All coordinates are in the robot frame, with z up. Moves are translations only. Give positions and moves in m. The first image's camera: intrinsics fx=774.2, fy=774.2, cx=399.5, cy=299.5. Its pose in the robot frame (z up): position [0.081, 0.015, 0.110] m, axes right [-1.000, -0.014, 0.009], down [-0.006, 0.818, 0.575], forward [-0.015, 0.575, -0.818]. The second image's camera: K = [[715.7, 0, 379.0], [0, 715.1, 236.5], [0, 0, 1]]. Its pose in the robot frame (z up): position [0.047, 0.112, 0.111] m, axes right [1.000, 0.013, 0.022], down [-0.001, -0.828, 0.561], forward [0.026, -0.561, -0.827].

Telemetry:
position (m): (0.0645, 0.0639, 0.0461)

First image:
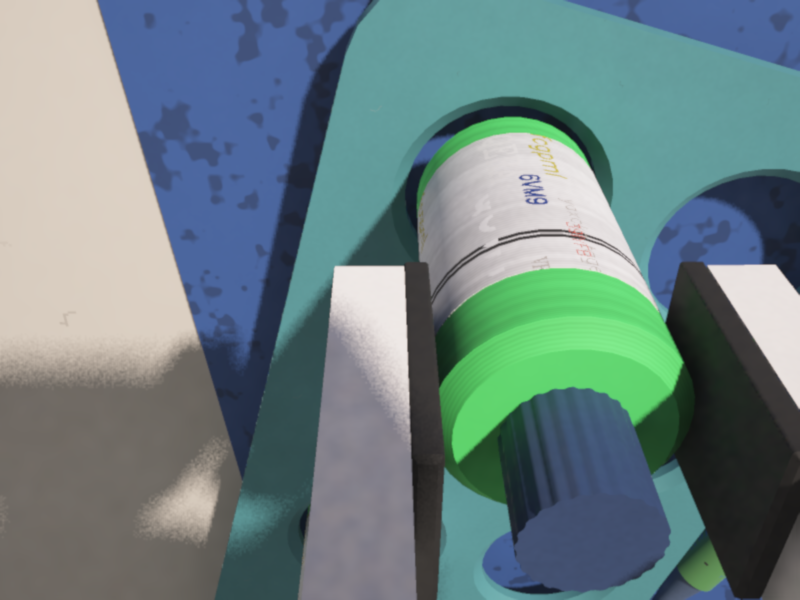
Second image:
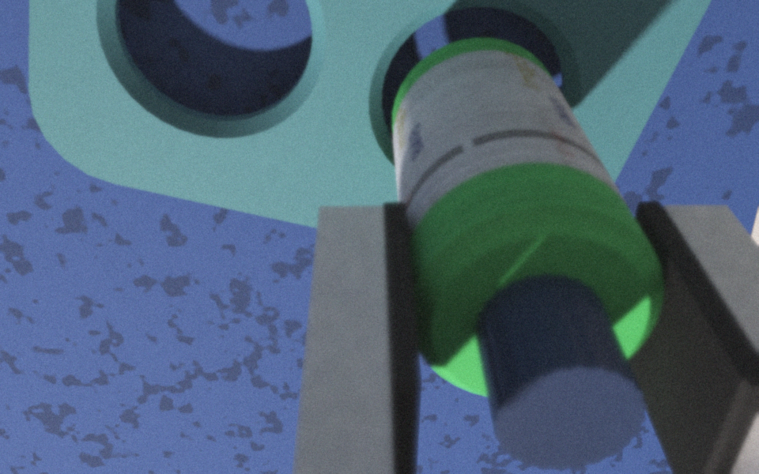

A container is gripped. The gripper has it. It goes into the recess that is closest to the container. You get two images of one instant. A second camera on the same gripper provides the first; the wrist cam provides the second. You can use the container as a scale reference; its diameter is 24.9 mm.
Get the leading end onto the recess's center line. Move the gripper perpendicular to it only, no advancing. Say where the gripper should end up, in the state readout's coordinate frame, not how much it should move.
(0.0646, 0.0654, 0.0461)
